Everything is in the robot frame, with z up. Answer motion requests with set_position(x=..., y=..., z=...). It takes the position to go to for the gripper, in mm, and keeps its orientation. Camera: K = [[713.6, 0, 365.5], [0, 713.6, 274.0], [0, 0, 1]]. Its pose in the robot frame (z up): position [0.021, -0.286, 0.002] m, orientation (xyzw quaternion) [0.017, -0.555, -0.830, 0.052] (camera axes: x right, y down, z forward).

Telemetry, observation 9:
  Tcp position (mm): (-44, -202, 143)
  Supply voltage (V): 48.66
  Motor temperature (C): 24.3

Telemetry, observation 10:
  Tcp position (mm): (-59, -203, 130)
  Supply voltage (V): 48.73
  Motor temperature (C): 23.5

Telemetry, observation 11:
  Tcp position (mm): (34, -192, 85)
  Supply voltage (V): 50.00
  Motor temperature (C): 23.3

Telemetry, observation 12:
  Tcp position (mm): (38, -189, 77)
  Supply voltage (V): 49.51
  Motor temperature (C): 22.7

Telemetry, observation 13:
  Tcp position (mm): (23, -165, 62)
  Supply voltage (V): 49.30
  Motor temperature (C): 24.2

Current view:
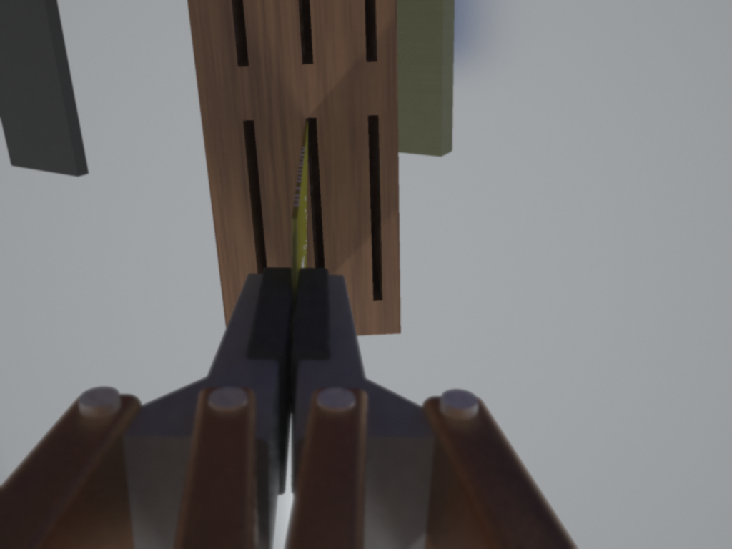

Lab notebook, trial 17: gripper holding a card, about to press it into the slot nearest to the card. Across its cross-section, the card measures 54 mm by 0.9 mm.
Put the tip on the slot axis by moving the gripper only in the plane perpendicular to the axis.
set_position(x=20, y=-165, z=62)
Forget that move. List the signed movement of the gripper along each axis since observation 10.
(82, 38, -68)
